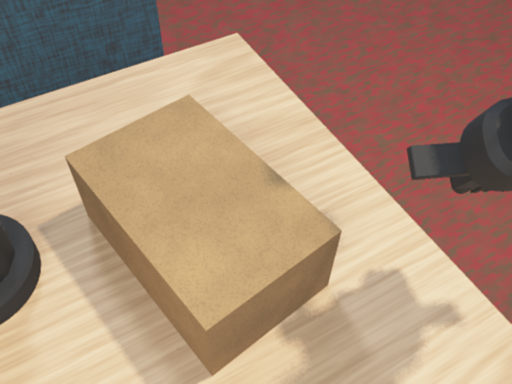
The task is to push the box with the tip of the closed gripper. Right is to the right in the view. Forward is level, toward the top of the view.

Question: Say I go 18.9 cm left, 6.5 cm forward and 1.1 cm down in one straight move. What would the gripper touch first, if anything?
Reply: Nothing
